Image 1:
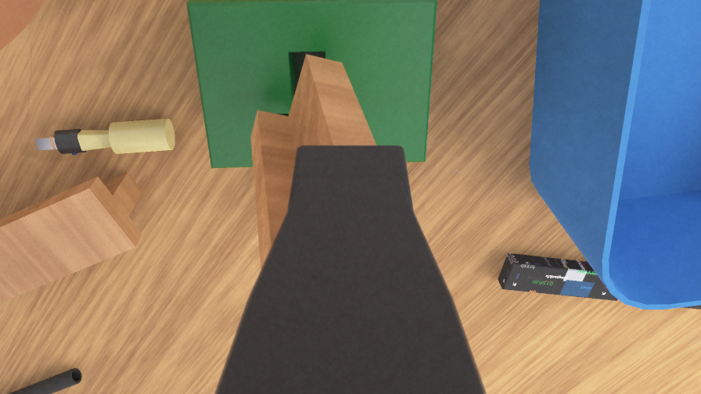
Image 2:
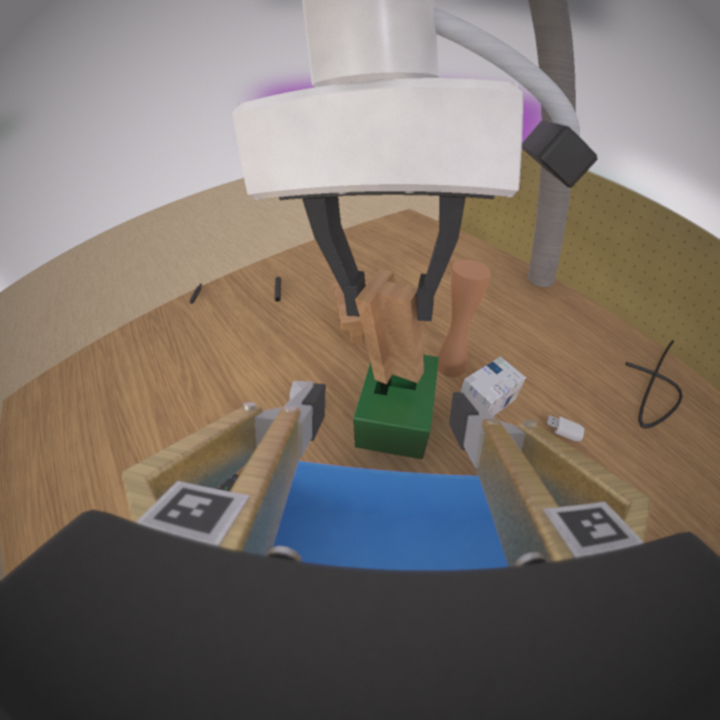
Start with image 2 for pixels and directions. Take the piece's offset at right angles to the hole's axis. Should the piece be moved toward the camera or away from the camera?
away from the camera

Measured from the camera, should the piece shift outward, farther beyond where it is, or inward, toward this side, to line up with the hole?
Outward

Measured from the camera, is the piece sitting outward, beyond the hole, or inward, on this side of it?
Inward

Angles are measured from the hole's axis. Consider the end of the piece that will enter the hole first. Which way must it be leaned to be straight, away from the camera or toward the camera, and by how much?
Toward the camera, 7°

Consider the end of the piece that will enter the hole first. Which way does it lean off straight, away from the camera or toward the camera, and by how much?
Away from the camera, 7°

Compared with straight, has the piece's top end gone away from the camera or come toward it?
Toward

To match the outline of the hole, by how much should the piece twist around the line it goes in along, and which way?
Anticlockwise, 18°.

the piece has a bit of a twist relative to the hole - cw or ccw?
cw

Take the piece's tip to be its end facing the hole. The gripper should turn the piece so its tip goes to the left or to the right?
So the tip goes to the left.

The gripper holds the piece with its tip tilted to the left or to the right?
The tip is tilted to the right.

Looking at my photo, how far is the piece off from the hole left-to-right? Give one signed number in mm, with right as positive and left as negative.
+3.5 mm
